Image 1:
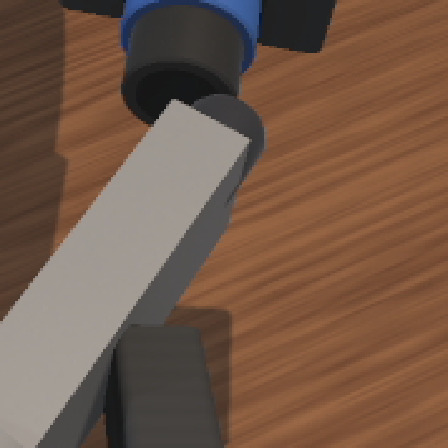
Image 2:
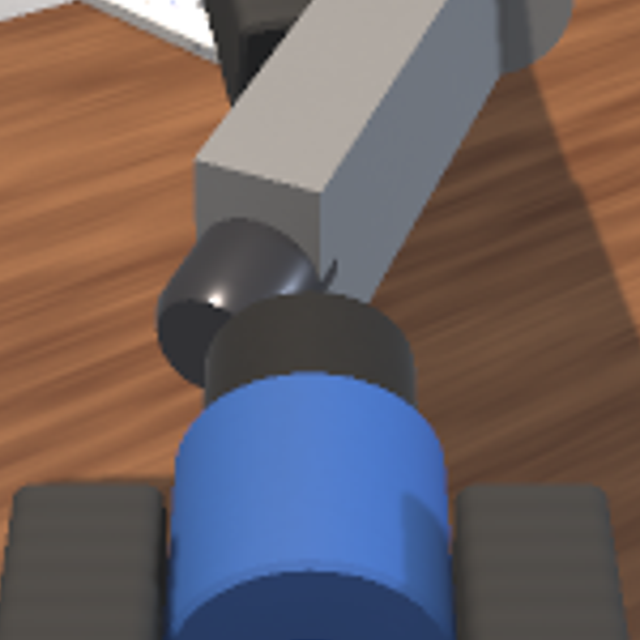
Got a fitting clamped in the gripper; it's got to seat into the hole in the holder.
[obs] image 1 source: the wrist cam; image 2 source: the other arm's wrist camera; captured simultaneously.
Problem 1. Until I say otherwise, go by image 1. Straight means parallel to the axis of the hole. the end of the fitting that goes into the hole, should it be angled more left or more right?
left
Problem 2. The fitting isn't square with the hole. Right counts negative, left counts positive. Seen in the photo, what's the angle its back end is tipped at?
22°
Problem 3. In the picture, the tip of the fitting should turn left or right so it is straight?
left
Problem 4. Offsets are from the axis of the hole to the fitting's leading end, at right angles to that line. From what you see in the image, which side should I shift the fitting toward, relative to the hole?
The left
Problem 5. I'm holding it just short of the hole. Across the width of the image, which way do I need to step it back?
To the left.
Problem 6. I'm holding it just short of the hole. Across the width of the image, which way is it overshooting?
To the right.
